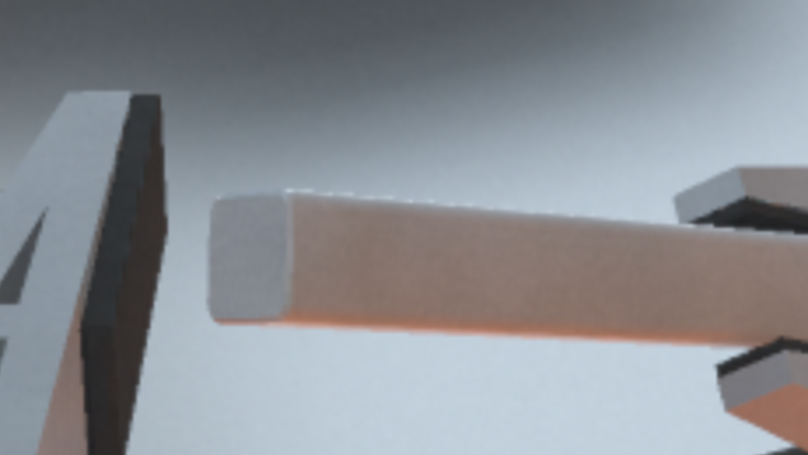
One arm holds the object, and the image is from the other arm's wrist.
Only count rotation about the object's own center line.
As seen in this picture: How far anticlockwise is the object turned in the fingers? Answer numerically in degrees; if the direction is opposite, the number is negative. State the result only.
-19
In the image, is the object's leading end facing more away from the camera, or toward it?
toward
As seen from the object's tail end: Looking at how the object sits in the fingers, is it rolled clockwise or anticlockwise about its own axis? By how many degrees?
anticlockwise, 19°
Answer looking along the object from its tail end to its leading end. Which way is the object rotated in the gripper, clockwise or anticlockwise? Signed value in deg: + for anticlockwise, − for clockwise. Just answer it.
19
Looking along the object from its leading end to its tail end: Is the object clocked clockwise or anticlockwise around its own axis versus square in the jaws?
clockwise
